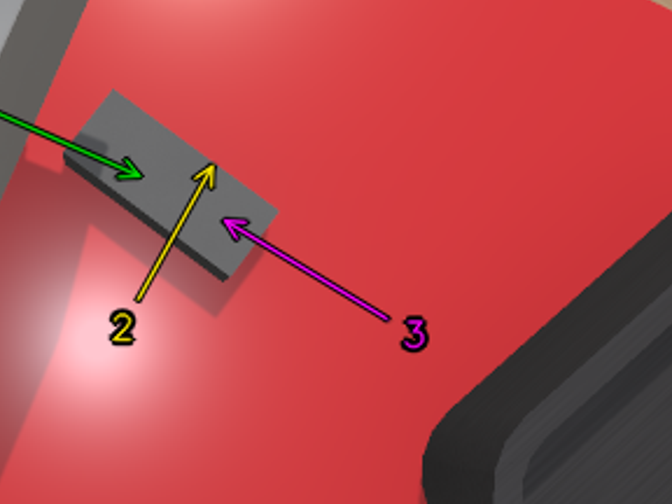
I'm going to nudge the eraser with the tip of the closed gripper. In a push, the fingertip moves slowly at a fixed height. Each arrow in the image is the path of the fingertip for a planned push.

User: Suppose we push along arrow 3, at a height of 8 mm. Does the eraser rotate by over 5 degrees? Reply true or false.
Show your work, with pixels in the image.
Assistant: The push goes from (387, 318) to (225, 220).
In the image, it goes mostly left.
The center of mass is at (168, 186).
The push's line passes through the center of mass.
Pushing left, through the center of mass, slides it with almost no turn.
Answer: false
